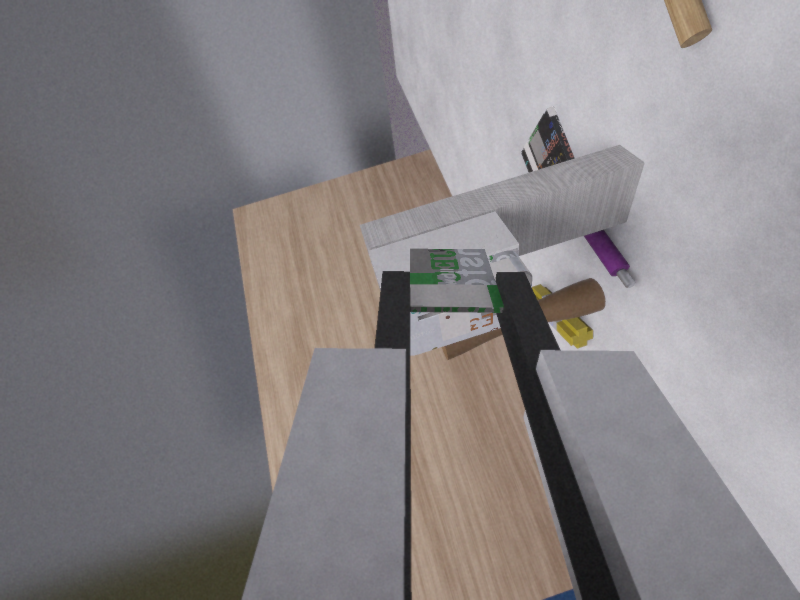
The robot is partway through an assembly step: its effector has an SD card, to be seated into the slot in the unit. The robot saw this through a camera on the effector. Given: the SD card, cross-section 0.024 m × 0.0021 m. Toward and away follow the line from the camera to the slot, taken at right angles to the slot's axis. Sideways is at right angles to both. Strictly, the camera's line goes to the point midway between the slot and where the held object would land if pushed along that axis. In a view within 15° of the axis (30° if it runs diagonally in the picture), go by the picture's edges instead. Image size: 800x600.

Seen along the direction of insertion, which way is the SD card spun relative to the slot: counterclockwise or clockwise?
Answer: It's spun clockwise.

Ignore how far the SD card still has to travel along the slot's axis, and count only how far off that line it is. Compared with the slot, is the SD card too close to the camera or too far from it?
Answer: Too close

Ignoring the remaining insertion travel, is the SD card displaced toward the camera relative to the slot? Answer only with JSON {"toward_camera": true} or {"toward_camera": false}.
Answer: {"toward_camera": true}

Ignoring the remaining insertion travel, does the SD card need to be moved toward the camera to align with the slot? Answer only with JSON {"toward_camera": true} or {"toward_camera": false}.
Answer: {"toward_camera": false}

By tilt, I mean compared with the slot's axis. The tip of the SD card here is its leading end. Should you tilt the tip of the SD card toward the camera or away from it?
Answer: toward

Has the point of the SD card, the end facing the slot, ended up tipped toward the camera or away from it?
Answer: Away from it

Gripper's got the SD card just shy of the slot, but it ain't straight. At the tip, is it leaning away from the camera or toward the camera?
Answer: Away

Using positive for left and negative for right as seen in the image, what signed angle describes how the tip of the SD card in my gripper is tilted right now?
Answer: -9°

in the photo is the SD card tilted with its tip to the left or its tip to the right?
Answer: right
